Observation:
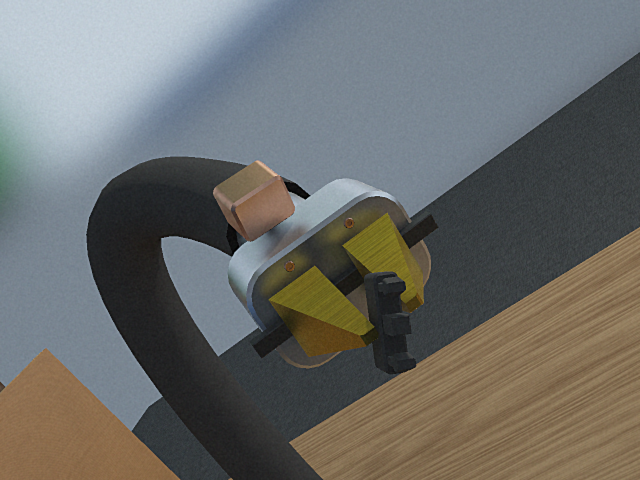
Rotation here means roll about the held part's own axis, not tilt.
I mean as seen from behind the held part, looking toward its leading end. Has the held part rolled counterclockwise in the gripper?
Yes
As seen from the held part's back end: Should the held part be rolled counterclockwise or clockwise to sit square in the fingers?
Clockwise
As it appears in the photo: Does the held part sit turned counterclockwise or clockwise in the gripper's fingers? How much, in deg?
29° clockwise
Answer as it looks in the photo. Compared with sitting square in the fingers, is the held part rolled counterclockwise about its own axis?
No
